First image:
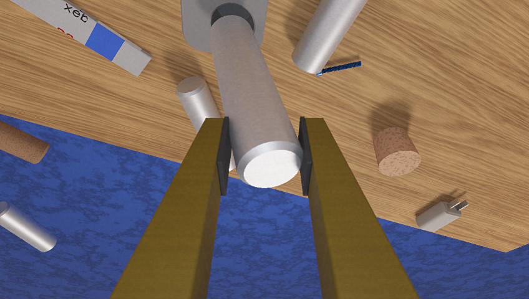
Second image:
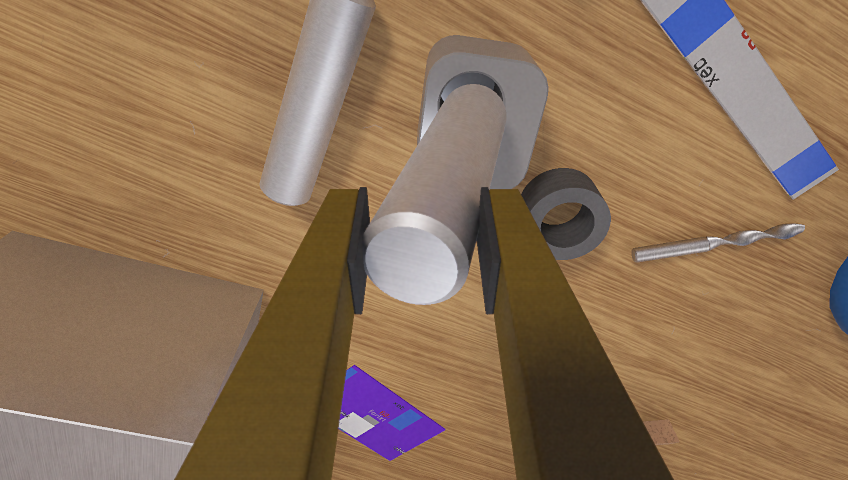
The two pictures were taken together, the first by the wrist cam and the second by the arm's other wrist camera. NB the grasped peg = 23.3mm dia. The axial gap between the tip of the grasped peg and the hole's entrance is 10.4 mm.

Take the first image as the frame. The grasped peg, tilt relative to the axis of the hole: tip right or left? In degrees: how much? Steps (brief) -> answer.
Tip at [230, 35]
50 mm back along its center line: [248, 92]
If it were straight, that would be at [222, 94]
The difference has a component of 24.9 px right
At about 2.39 px/mm, that's 24.9 / 2.39 = 10.4 mm
Its back end leans asin(10.4 / 50) = 12° that way, so its tip points left
So: left, 12°

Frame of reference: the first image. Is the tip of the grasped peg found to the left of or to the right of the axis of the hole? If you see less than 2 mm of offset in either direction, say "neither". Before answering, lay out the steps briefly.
Tip at [230, 35], hole at [232, 26]
Gap along the axis ≈ 10.4 mm
Pushed straight in, it lands at [231, 26]
Its miss has a component of 0.5 px left
Scale that way ≈ 1.84 px/mm
Offset = 0.5 / 1.84 = 0.3 mm
So: neither

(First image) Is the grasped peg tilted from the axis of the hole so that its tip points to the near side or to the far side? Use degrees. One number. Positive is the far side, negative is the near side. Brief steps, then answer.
Tip at [230, 35]
50 mm back along its center line: [248, 92]
If it were straight, that would be at [222, 94]
The difference has a component of 4.7 px to the near side
At about 1.89 px/mm, that's 4.7 / 1.89 = 2.5 mm
Its back end leans asin(2.5 / 50) = 3° that way, so its tip points to the far side
So: 3

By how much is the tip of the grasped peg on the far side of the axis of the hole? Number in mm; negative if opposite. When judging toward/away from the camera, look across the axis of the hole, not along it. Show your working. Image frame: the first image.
The first image: tip at [230, 35], hole at [232, 26]
The second image: tip at [474, 115], hole at [471, 105]
Let g be the gap along the axis, d the offset away from the first image's camera, and s the offset to the right in the first image
s ≈ -0.3 mm
In the first image it looks 4.6 mm out along the axis: 0.45 g + 0.89 d = 4.6
In the second image it looks 3.5 mm out along the axis: 0.32 g - 0.84 d - 0.43 s = 3.5
Solving: g = 10.4 mm, d = -0.1 mm
So: -0.1
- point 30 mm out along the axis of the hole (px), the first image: [228, 55]
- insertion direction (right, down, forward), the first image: [-0.01, -0.75, 0.67]
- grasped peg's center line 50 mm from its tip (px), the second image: [448, 175]
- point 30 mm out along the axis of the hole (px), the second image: [478, 135]
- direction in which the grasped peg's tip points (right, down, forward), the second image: [0.22, -0.54, 0.81]
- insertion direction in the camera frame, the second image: [0.01, -0.55, 0.84]
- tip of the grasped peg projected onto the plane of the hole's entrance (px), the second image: [472, 106]
